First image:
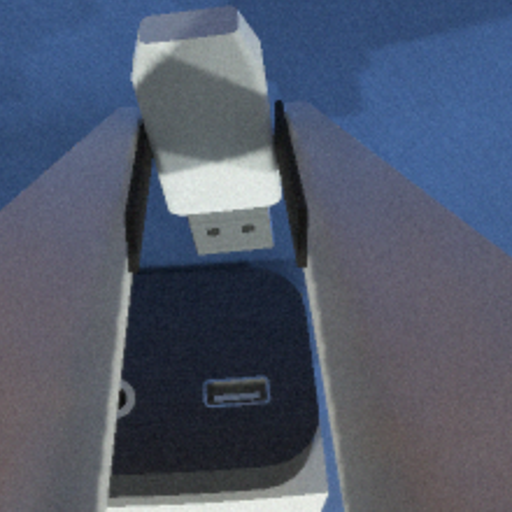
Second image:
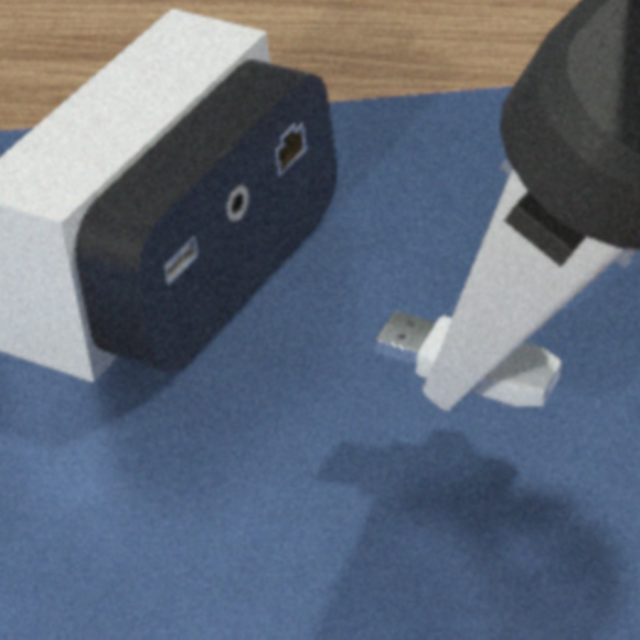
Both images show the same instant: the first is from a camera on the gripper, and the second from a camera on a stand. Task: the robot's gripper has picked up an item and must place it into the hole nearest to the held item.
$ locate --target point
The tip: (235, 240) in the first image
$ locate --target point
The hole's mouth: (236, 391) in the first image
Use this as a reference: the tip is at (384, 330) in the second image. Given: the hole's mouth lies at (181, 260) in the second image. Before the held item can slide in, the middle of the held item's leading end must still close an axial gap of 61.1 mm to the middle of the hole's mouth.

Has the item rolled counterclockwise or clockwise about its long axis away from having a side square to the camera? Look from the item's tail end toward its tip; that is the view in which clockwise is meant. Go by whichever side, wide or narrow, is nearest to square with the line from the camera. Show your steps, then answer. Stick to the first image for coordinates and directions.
Across its tip, its midline runs from (197, 244) to (273, 236)
Square to the camera, that would run from (197, 248) to (272, 232)
So it's rolled about 8° clockwise
=> Clockwise

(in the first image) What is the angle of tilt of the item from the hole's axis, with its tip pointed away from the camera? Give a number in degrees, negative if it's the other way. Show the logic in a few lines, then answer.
If it were straight, the item would be seen about 30° from end-on
It's seen about 38° from end-on
Its tail end leans 38 - 30 = 8° away from the camera, so its tip points towards the camera
=> -8

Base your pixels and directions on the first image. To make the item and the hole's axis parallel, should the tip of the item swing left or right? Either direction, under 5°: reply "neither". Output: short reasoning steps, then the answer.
Tip at (235, 240)
30 mm back along its center line: (206, 107)
If it were straight, that would be at (235, 127)
The difference has a component of 29.4 px left
At about 7.57 px/mm, that's 29.4 / 7.57 = 3.9 mm
Its tail end leans asin(3.9 / 30) = 7° that way, so its tip points right
=> Left

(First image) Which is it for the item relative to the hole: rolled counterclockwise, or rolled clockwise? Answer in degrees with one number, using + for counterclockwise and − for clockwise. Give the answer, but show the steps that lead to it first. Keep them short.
Across its tip, its midline runs from (197, 244) to (273, 236)
Matched to the hole, that would run from (197, 245) to (273, 235)
So it's rolled about 2° clockwise
=> -2

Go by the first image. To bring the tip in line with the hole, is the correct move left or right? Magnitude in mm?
Right, 0.5 mm

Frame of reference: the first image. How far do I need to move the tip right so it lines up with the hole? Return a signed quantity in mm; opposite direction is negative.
0.5

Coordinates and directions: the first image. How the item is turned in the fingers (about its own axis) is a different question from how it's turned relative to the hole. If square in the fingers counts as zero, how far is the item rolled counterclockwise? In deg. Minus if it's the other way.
0

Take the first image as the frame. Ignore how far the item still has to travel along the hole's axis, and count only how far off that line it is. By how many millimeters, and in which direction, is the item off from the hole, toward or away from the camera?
3.2 mm away from the camera

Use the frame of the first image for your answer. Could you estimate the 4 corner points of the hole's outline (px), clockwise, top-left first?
(205, 382), (265, 378), (267, 400), (207, 405)

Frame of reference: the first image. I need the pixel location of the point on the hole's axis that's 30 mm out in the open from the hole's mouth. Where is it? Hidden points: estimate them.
(237, 337)

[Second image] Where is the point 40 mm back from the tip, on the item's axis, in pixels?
(534, 378)

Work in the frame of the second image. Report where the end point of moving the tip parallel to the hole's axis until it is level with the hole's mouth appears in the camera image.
(183, 269)

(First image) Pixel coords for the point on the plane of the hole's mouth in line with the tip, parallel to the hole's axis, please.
(234, 378)
